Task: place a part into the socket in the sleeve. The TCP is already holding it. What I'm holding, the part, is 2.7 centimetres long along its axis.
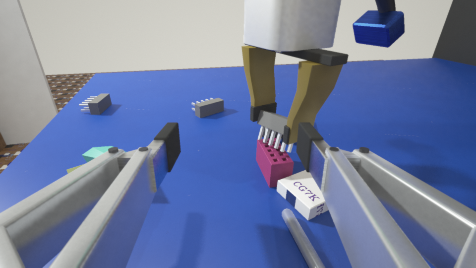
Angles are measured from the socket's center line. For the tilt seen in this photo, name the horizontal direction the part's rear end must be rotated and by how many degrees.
Left, 10°

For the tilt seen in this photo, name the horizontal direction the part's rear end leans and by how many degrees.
Right, 10°

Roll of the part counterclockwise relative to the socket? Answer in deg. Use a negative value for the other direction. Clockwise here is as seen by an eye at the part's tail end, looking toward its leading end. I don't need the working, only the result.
19

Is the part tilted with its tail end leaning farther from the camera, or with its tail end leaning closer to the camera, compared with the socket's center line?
Farther

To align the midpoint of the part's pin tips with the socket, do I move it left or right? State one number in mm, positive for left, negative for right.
-1

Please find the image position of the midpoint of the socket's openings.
[274, 149]

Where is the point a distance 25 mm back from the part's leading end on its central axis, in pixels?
[281, 118]

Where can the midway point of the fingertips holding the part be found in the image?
[278, 128]

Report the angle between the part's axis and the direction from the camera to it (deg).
79°

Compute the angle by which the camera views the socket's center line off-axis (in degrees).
59°

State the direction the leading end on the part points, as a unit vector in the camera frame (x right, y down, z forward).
[-0.25, 0.95, 0.18]

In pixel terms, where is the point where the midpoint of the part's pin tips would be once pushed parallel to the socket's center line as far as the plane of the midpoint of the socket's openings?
[273, 149]

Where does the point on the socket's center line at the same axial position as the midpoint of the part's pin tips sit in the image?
[274, 145]

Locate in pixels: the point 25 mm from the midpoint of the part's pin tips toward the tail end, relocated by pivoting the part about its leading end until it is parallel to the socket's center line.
[275, 120]

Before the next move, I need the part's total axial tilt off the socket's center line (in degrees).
22°
